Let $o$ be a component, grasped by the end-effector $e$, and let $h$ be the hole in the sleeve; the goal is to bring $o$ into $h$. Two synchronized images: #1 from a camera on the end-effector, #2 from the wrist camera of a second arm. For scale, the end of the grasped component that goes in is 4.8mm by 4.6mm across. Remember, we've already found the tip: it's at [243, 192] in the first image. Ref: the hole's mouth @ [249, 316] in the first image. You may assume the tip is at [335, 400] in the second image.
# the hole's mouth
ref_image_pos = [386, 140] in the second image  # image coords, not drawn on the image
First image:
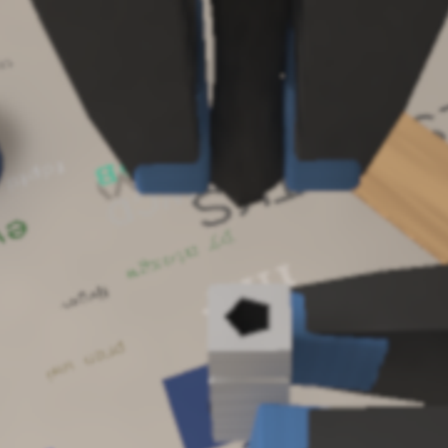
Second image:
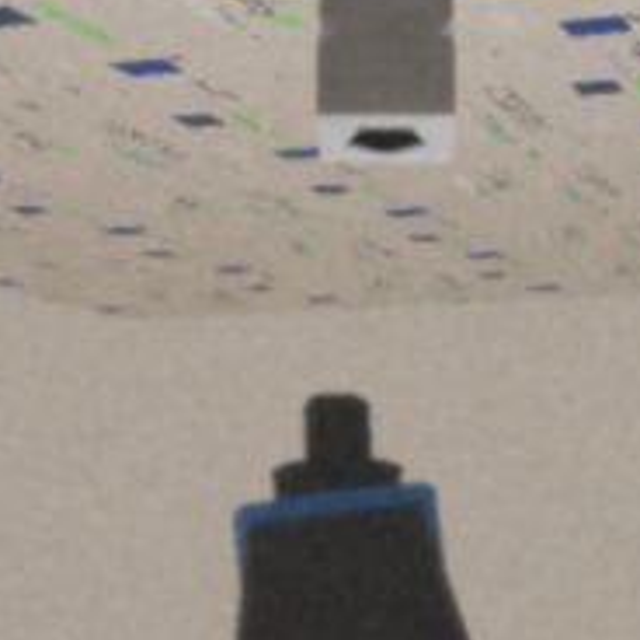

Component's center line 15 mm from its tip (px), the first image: [247, 101]
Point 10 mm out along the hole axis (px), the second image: [386, 271]
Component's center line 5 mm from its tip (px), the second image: [337, 470]
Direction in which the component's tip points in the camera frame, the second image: [-0.03, -0.95, 0.32]
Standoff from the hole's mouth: 19.3 mm
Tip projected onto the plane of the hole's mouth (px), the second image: [337, 141]
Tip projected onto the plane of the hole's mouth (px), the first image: [246, 293]
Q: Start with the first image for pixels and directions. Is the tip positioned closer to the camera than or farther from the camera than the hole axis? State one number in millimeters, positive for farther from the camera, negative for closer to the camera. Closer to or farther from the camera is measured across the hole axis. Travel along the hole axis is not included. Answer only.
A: +3.6
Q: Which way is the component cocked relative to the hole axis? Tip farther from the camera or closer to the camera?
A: Farther
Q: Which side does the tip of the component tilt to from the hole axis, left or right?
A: Left
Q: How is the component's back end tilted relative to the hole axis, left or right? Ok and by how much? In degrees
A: 2° right
